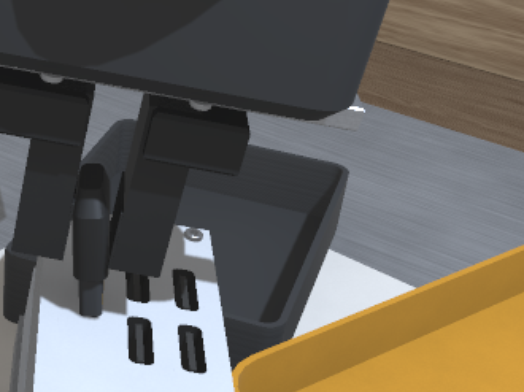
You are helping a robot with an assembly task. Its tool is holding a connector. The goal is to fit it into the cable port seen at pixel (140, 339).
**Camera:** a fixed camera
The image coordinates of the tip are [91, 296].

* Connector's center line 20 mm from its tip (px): [91, 232]
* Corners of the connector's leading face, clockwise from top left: [82, 276], [104, 276], [102, 317], [78, 317]
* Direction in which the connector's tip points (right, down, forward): [0.04, 0.83, 0.55]
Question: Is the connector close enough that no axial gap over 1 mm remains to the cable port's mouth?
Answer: Yes
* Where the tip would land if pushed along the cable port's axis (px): [91, 298]
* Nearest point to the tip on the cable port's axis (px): [140, 337]
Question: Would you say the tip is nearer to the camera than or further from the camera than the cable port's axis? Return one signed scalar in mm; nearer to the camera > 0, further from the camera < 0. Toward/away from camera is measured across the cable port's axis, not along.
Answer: -13
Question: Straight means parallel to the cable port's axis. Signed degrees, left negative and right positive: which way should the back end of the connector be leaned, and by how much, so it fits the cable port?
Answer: +11°
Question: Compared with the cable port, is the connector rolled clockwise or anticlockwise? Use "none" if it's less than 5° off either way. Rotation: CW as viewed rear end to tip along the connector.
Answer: none
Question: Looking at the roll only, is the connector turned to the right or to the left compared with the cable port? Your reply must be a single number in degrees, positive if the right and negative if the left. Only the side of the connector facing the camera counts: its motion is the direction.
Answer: -2
